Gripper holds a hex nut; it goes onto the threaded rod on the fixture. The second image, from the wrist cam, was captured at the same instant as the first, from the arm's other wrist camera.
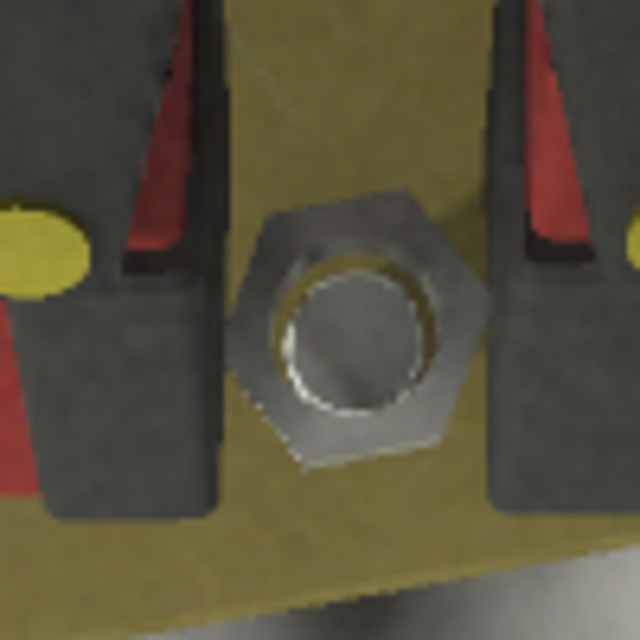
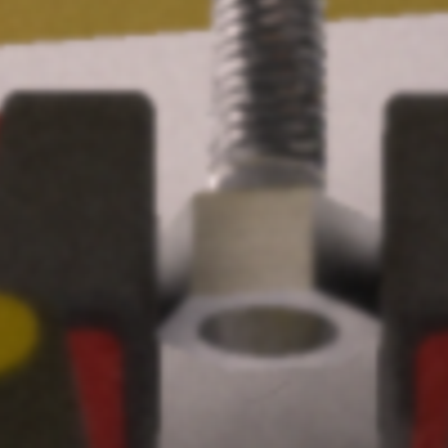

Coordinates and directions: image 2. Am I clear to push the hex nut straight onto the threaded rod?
Yes. It's lined up and straight, so guide it straight on.
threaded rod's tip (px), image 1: (354, 344)
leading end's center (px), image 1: (354, 339)
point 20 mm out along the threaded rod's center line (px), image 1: (354, 289)
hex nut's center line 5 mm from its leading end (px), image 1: (354, 327)
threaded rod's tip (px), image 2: (268, 190)
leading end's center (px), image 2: (268, 226)
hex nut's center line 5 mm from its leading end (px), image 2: (268, 330)
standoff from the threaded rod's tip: 2 mm
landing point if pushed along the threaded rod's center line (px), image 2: (268, 189)
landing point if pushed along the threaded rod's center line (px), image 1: (354, 343)
